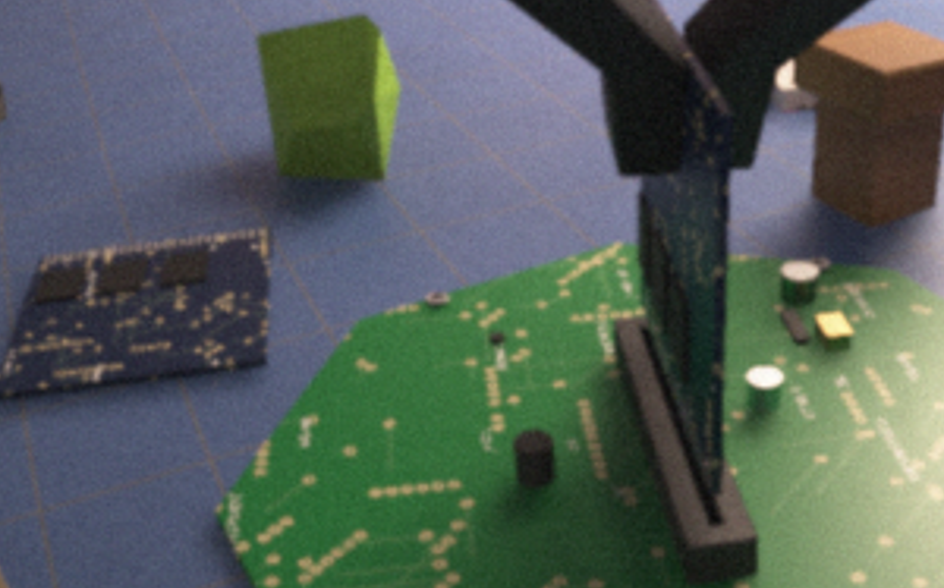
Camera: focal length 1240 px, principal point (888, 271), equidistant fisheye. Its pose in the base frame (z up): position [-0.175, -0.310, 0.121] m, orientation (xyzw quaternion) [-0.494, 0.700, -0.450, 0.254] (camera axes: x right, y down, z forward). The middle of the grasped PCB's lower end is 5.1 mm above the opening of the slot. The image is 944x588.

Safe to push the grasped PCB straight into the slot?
Yes. It's lined up and straight, so guide it straight in.
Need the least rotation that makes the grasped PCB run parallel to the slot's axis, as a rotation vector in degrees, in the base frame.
[0, 0, 0]
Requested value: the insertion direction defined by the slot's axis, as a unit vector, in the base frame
[0.00, 0.00, -1.00]
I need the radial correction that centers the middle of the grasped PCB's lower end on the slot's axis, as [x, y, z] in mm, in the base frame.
[0.1, 0.0, 0.0]
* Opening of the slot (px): (676, 414)
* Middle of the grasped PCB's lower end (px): (676, 388)
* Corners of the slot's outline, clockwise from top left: (639, 328), (650, 327), (723, 522), (709, 524)
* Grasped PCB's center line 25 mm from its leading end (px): (676, 244)
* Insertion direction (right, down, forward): [-0.09, 0.88, 0.47]
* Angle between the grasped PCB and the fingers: 13°
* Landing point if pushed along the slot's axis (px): (676, 415)
